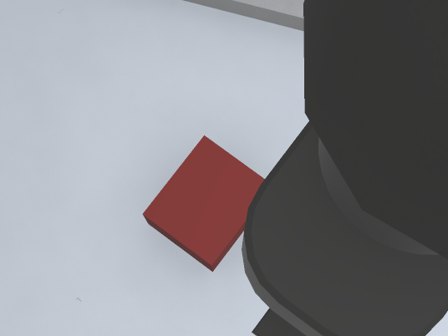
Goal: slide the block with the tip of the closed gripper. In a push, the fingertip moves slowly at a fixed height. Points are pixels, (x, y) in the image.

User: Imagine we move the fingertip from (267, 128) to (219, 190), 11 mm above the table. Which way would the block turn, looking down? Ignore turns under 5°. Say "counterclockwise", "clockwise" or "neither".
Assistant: neither
